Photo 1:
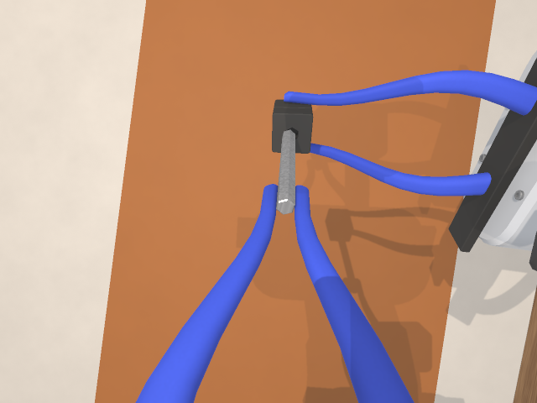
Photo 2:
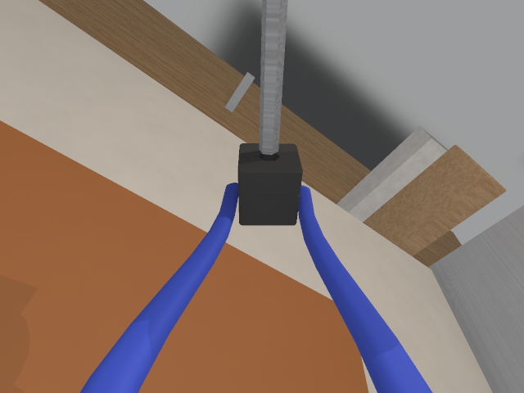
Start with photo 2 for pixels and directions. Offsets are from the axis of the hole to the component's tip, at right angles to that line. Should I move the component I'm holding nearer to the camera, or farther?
I should move it nearer.

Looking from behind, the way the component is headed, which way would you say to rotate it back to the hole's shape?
Counterclockwise.

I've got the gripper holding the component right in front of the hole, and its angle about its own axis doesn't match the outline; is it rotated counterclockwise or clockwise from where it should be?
It's rotated 12° clockwise from where it should be.

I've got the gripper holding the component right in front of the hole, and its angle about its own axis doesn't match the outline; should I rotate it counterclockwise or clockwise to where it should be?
Rotate it 12° counterclockwise.
